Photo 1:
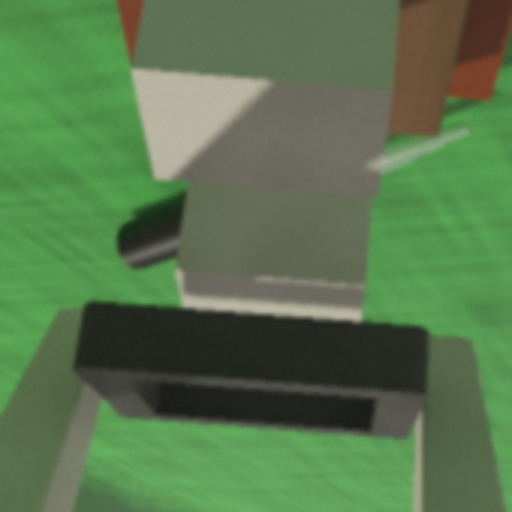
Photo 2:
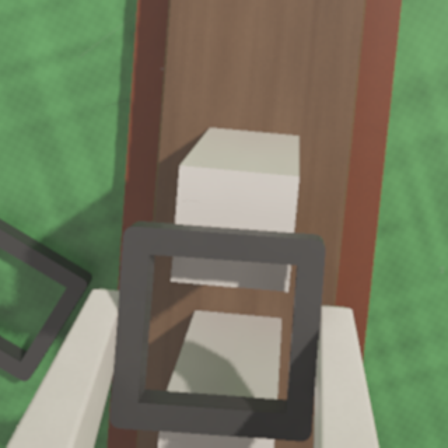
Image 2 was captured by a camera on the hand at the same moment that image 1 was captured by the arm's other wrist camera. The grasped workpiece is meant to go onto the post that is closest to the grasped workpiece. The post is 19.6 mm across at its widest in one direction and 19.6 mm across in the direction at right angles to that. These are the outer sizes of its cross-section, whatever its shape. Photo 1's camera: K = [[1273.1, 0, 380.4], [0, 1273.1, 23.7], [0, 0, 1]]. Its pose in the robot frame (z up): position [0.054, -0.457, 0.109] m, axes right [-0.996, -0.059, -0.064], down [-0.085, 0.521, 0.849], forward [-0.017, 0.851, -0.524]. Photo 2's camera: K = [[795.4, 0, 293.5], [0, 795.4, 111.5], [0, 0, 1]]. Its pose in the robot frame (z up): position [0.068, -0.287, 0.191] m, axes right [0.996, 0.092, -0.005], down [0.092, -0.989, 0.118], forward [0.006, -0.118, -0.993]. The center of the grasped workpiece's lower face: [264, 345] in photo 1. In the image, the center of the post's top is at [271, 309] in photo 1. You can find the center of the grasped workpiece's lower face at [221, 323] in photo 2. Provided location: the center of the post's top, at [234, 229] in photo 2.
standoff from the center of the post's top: 8 mm
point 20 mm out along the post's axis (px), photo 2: [223, 267]
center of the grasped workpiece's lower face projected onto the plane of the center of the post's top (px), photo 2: [225, 305]
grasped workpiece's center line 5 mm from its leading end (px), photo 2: [218, 332]
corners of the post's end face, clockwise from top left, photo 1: [175, 269], [365, 285], [357, 344], [188, 330]
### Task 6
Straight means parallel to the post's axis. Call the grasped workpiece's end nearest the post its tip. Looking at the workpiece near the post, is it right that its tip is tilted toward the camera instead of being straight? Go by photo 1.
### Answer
Yes
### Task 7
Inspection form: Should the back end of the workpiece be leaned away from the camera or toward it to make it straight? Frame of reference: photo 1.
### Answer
The back end should be leaned 7° toward the camera.
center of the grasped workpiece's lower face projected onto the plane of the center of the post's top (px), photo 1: [273, 266]
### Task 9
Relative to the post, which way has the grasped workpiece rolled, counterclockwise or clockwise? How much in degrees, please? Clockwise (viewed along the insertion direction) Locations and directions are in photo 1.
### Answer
1 deg counterclockwise
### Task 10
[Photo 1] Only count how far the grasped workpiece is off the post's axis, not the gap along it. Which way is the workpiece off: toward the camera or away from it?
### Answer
Toward the camera, 13 mm.
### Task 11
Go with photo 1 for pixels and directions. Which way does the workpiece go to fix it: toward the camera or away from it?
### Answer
Away from the camera, 13 mm.
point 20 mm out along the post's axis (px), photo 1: [250, 501]
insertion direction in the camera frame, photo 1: [0.06, -0.85, 0.52]
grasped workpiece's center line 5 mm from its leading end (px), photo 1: [259, 399]
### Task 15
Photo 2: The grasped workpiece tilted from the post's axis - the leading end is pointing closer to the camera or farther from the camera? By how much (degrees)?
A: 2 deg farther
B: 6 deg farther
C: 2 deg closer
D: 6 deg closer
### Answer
B
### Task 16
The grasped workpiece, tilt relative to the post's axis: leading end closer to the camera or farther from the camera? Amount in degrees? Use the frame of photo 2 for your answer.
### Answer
6 deg farther
